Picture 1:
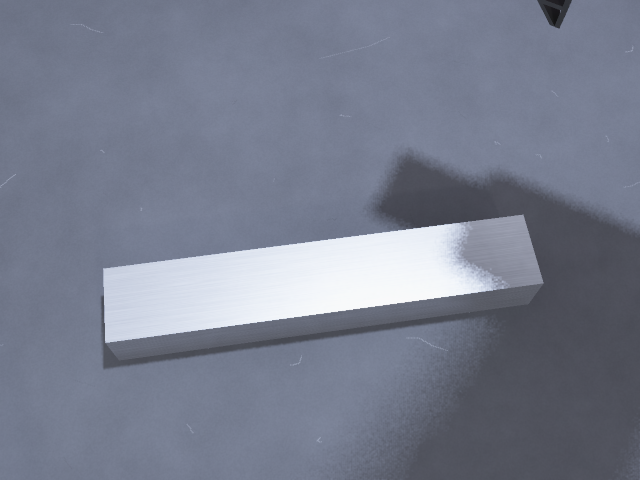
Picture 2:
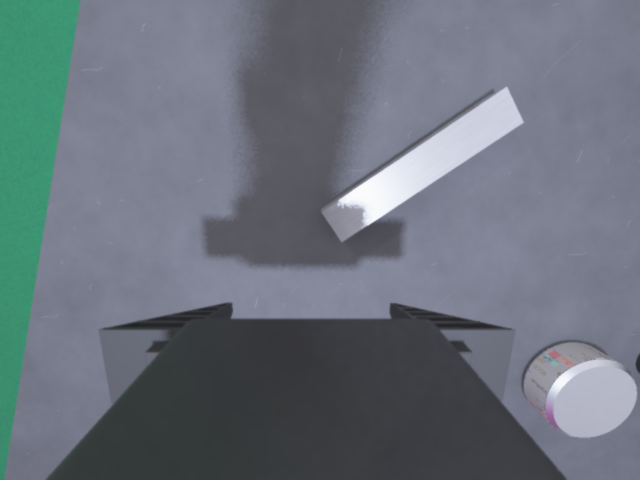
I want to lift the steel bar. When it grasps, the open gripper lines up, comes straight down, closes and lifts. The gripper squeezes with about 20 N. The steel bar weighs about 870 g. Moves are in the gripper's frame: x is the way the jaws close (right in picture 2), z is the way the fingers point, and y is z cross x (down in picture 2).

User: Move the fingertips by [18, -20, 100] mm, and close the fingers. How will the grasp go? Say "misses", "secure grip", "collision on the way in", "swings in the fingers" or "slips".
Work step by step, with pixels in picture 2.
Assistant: Open fingertips: [286, 233] and [379, 234]
Their height above the table: 10 mm
Way in: clear.
The fingers overlap it by 12 mm from their tips.
They meet a corner or a slope.
That's too steep for friction to hold.
Answer: slips

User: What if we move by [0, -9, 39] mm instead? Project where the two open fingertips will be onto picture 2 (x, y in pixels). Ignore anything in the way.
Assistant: [249, 266] and [374, 267]

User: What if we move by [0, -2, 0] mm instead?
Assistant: [233, 304] and [390, 305]

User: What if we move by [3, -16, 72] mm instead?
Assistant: [262, 244] and [368, 245]

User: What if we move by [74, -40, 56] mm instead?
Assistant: [360, 217] and [475, 218]

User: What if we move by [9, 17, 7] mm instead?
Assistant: [255, 329] and [400, 329]

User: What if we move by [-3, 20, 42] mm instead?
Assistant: [248, 306] and [366, 306]

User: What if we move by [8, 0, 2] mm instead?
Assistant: [250, 305] and [404, 306]

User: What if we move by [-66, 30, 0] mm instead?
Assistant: [109, 359] and [263, 359]
